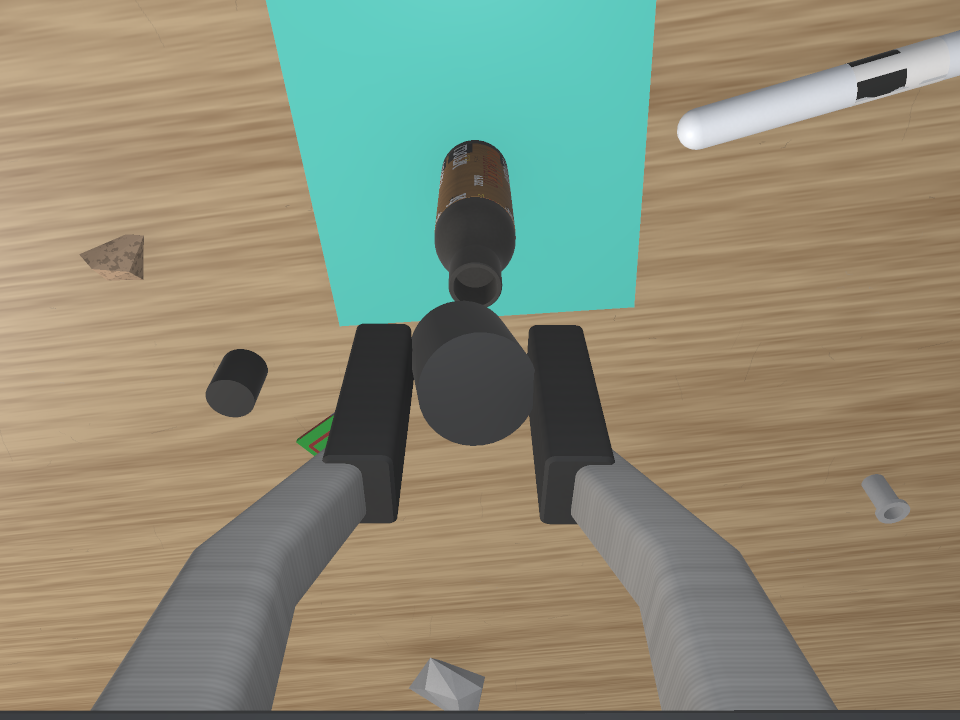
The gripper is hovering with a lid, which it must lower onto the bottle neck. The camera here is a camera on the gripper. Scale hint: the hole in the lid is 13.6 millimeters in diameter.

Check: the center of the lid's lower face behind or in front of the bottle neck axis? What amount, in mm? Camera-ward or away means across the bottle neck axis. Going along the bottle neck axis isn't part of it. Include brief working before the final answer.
Leading end at (460, 350), bottle neck at (475, 287)
Gap along the axis ≈ 41.8 mm
Pushed straight on, it lands at (463, 247)
Its miss has a component of 39.0 px toward the viewer
Scale that way ≈ 3.78 px/mm
Offset = 39.0 / 3.78 = 10.3 mm
Final answer: in front, 10.3 mm
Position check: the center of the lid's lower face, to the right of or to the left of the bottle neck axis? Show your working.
Leading end at (460, 350), bottle neck at (475, 287)
Gap along the axis ≈ 41.8 mm
Pushed straight on, it lands at (463, 247)
Its miss has a component of 12.6 px to the left
Scale that way ≈ 4.23 px/mm
Offset = 12.6 / 4.23 = 3.0 mm
Final answer: left
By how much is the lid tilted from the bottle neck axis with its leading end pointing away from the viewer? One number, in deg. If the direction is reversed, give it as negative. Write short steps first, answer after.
If it were straight, the lid would be seen about 35° from end-on
It's seen about 19° from end-on
Its back end leans 35 - 19 = 16° toward the viewer, so its leading end points away from the viewer
Final answer: 16
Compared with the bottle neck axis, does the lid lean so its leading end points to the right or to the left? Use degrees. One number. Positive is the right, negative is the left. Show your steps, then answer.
Leading end at (460, 350)
20 mm back along its center line: (477, 388)
If it were straight, that would be at (458, 422)
The difference has a component of 18.7 px to the right
At about 6.43 px/mm, that's 18.7 / 6.43 = 2.9 mm
Its back end leans asin(2.9 / 20) = 8° that way, so its leading end points to the left
Final answer: -8
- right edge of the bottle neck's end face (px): (502, 287)
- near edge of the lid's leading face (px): (458, 300)
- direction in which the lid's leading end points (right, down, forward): [-0.16, -0.31, 0.94]
